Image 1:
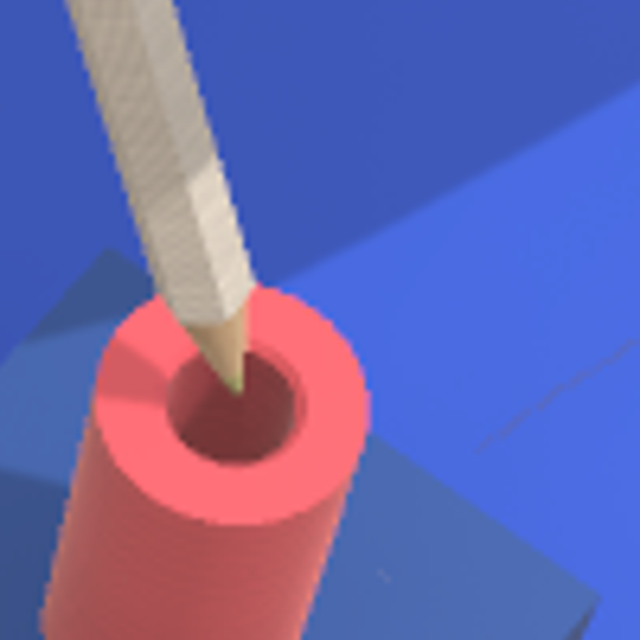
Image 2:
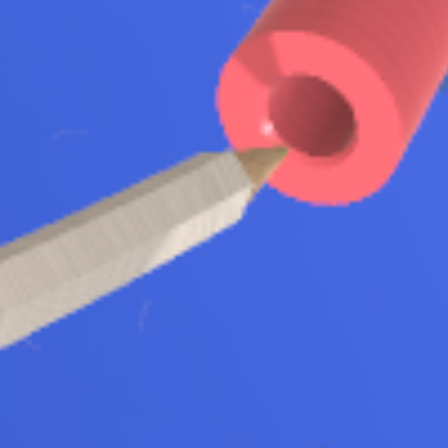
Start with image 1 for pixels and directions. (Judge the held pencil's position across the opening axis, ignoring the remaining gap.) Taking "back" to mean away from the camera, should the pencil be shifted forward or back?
back
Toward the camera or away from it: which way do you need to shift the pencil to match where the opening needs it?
Away
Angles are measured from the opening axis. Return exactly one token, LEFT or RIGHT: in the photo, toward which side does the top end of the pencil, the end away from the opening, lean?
LEFT
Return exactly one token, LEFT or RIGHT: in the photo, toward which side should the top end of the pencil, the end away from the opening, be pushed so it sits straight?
RIGHT
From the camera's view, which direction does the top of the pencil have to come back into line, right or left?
Right
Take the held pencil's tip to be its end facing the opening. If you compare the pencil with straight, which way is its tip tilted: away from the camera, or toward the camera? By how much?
Toward the camera, 7 degrees
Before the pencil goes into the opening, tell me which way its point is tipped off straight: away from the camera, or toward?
Toward
